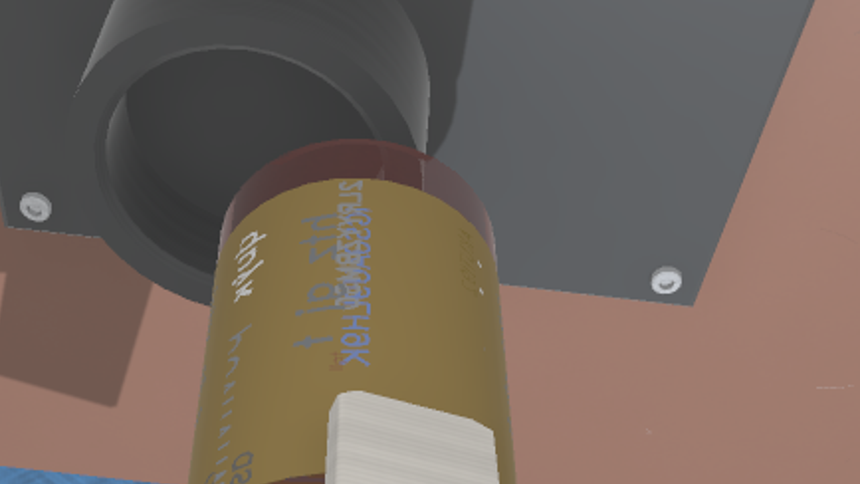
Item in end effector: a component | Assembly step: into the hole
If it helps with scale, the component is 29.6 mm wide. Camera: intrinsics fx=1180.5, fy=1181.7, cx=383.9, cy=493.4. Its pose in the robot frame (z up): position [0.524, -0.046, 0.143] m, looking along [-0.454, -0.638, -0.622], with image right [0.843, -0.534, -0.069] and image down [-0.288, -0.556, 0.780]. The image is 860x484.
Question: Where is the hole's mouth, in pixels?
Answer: [244, 182]

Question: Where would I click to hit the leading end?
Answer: [358, 243]

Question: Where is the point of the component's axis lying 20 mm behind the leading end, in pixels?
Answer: [355, 376]

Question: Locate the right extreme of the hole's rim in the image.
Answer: [381, 210]

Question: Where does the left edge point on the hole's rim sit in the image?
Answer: [104, 153]

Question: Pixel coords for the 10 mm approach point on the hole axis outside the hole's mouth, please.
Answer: [231, 240]

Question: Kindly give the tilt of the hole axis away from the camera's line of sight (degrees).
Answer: 38°

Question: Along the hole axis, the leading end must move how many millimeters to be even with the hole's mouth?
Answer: 7.4 mm

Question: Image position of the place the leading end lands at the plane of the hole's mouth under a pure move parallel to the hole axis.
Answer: [363, 200]

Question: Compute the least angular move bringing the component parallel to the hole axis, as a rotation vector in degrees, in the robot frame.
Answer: [-3, -3, 0]

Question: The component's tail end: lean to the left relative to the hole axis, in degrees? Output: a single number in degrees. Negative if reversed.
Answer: -4

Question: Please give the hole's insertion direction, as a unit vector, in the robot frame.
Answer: [0.00, 0.00, -1.00]

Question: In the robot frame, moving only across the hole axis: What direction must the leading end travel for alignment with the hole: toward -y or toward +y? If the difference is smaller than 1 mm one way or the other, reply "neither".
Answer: +y

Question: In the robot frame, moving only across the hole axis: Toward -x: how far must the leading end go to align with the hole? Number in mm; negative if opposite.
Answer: +10.4
